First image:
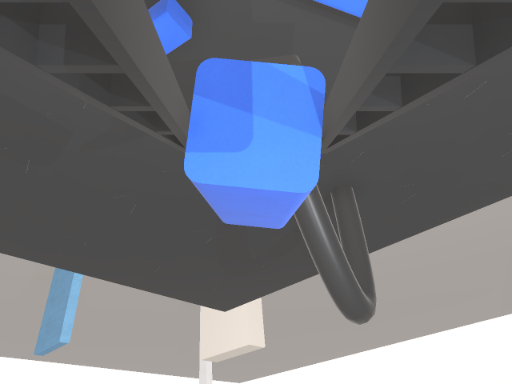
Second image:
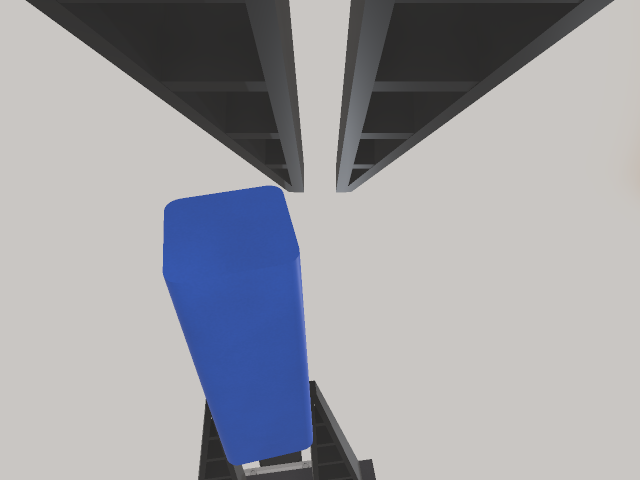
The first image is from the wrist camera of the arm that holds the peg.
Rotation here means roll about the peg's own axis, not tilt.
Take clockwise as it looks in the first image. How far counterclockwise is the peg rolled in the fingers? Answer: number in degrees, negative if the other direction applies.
-5.7
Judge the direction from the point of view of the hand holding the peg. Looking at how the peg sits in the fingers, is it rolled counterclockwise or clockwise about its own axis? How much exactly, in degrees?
clockwise, 5.7°
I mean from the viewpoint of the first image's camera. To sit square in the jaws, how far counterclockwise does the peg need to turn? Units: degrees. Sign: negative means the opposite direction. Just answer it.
+5.7
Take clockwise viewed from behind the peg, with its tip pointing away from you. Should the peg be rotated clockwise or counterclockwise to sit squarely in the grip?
counterclockwise
